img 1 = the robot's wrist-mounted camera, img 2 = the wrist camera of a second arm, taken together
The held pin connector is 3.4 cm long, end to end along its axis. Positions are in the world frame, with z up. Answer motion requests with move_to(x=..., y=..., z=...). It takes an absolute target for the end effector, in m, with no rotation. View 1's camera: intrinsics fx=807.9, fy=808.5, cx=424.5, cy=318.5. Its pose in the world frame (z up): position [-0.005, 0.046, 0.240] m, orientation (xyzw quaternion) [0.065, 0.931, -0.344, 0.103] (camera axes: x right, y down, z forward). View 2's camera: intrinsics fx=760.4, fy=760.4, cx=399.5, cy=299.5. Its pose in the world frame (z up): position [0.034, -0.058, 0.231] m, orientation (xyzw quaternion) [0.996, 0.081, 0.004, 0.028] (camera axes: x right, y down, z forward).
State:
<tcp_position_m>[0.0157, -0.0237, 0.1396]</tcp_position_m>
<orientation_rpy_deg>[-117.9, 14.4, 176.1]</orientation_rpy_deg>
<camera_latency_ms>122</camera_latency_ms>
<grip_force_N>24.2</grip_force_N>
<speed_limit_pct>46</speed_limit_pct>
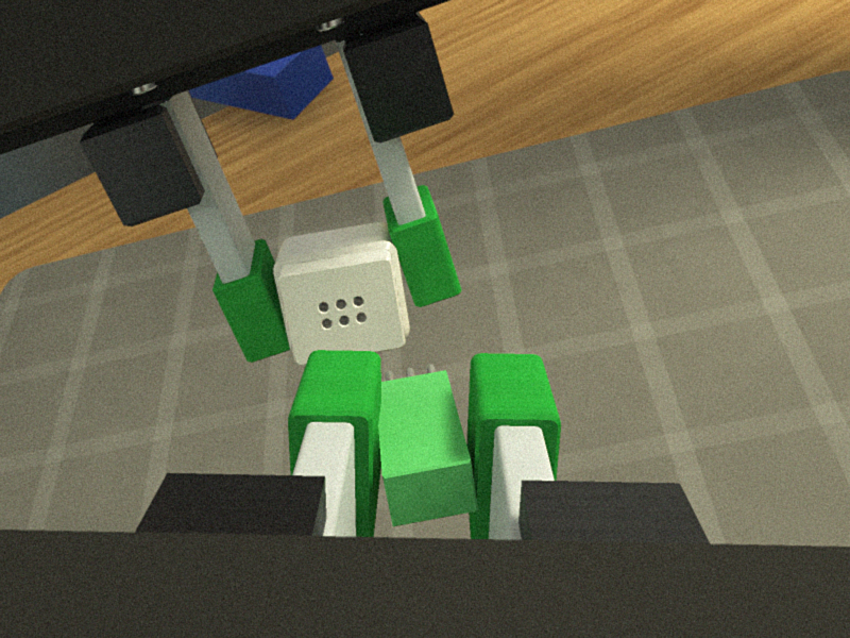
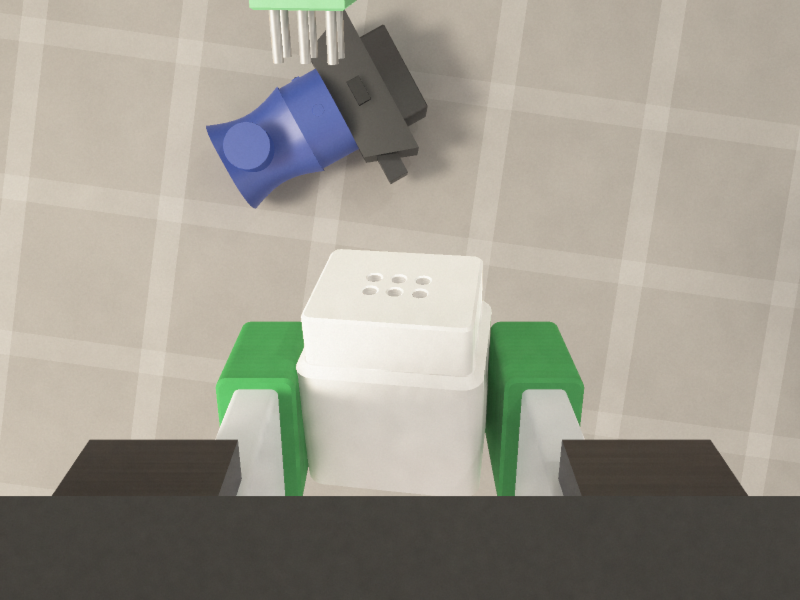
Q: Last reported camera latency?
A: 122 ms
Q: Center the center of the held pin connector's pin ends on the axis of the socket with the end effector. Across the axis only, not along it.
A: move_to(x=0.0262, y=-0.0249, z=0.1454)
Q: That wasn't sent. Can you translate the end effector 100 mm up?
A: move_to(x=0.0157, y=-0.0237, z=0.2396)
